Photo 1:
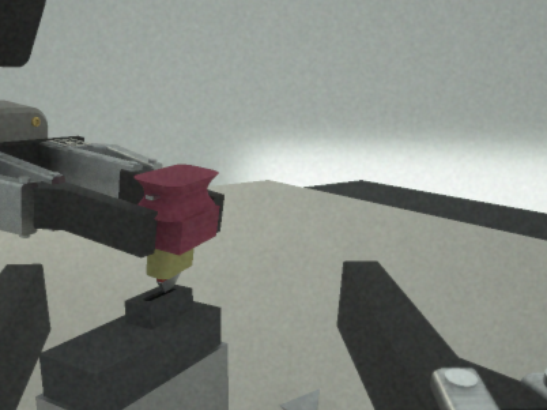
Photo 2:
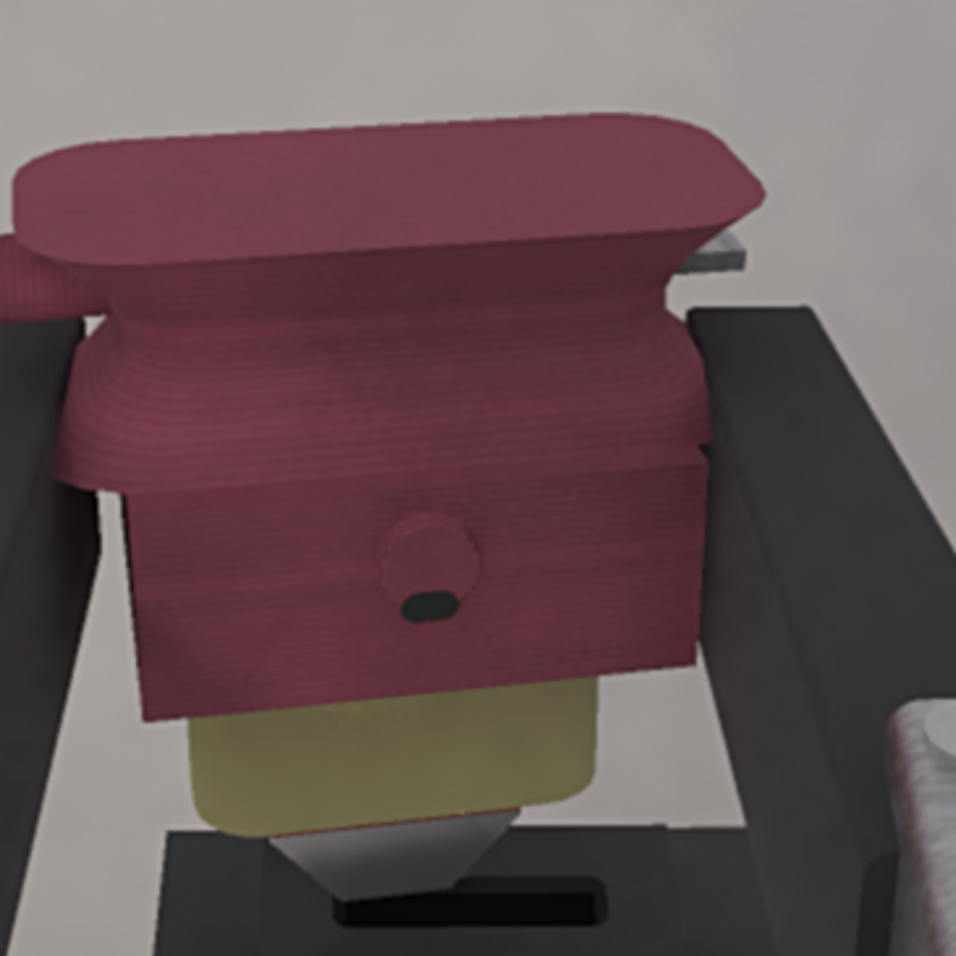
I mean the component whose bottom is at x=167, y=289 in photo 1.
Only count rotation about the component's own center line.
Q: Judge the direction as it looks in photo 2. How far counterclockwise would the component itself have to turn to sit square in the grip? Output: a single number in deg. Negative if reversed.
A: -9
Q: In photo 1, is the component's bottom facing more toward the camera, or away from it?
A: away
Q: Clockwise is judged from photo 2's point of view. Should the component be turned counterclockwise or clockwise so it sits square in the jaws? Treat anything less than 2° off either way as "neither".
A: clockwise
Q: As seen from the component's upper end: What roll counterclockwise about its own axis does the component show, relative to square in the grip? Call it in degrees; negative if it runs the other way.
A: 9
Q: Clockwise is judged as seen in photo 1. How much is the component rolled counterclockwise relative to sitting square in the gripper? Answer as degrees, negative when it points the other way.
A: 9
